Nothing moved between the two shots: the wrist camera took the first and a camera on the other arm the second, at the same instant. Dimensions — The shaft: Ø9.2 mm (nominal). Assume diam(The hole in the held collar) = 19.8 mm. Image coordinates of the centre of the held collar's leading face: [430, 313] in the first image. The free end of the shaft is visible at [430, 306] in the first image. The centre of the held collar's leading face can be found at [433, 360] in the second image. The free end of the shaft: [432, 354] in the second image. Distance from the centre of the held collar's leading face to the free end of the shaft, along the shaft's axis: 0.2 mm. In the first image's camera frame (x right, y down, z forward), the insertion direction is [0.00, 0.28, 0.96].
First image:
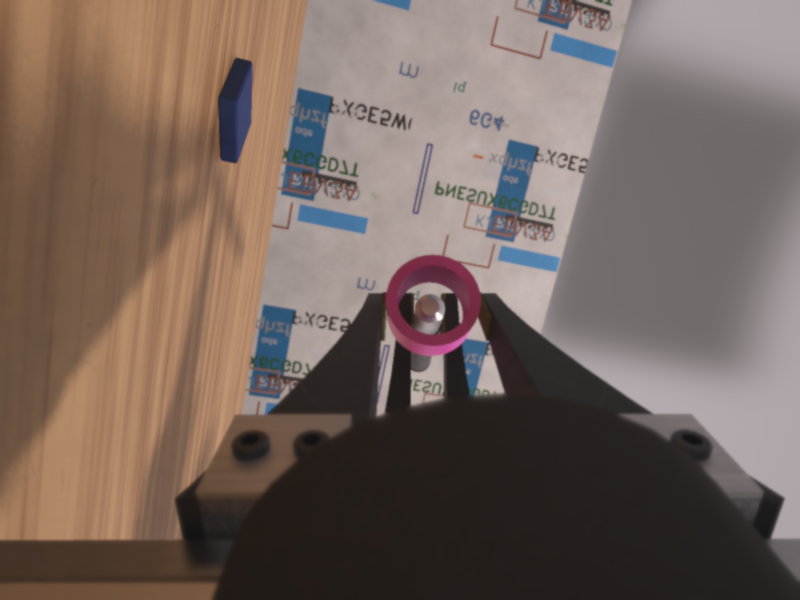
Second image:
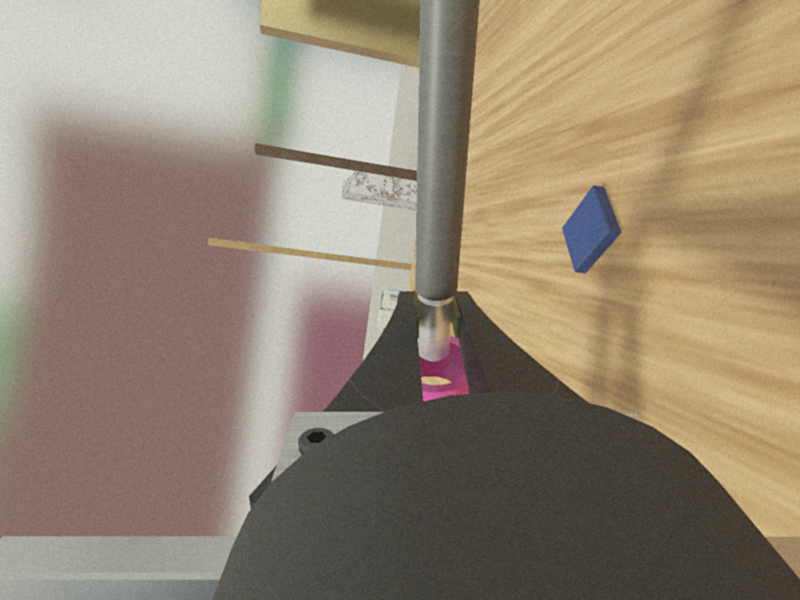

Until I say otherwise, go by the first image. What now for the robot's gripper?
It's lined up and straight, so guide it straight on.
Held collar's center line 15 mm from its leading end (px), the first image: [433, 299]
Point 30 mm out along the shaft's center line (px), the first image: [437, 274]
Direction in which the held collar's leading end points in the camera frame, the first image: [0.00, 0.28, 0.96]
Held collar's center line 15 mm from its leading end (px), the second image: [431, 397]
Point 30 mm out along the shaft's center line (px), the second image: [429, 425]
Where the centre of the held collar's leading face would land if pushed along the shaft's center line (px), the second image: [433, 359]
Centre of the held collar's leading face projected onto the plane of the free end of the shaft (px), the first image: [430, 313]
